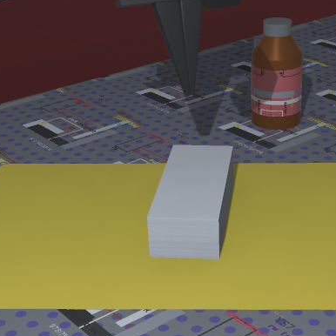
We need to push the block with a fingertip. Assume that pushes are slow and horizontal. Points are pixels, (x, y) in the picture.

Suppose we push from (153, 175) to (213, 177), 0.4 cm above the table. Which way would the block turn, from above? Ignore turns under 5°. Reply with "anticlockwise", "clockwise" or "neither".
clockwise
